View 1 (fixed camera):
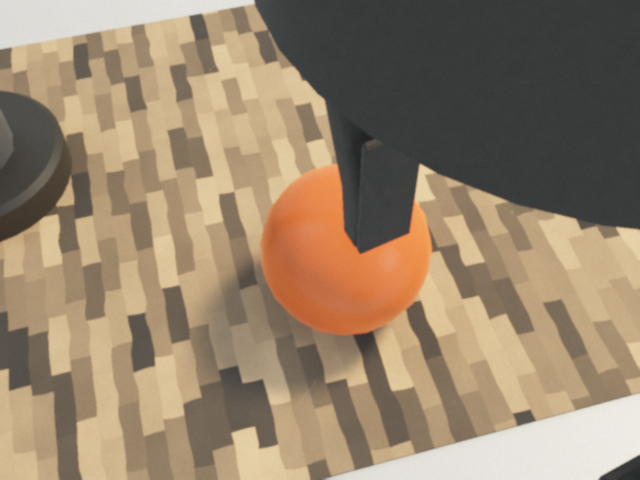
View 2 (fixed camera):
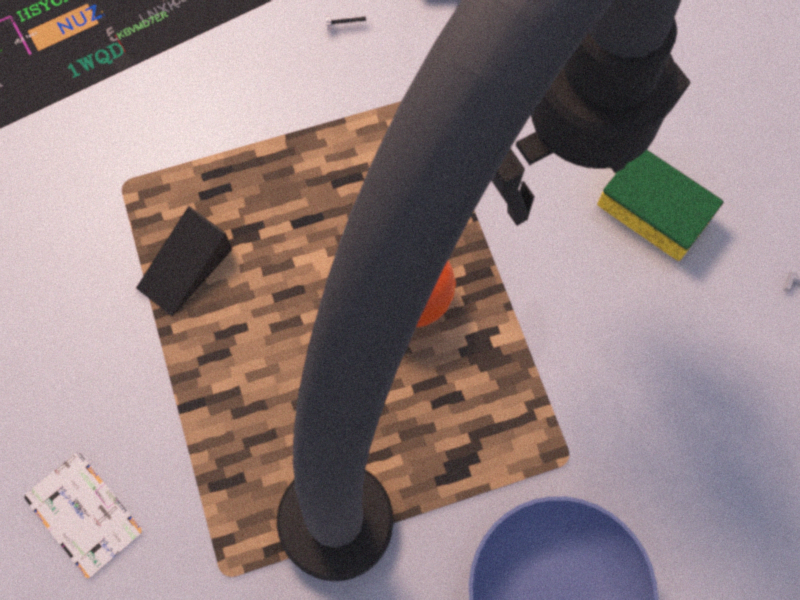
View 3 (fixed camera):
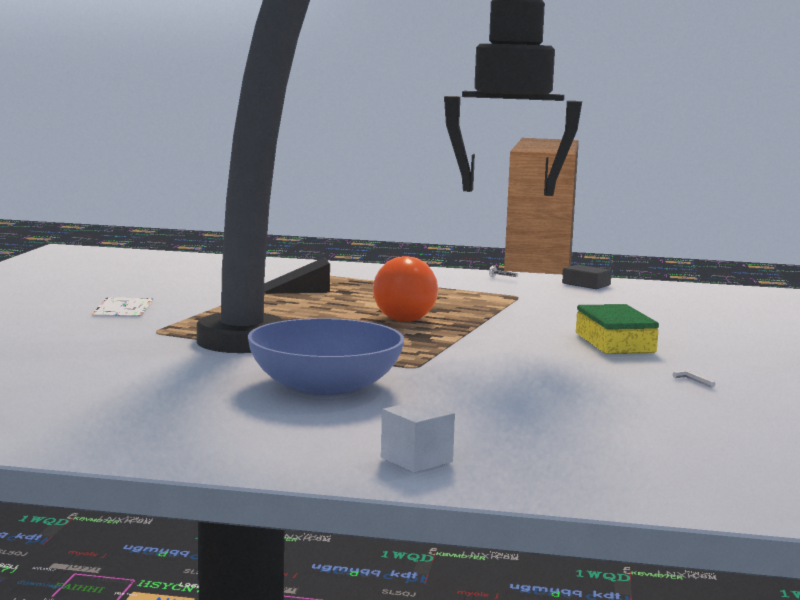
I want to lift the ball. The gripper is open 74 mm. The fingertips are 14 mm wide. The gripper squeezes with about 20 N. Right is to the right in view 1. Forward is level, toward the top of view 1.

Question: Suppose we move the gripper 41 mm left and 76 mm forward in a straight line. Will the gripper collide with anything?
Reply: No.
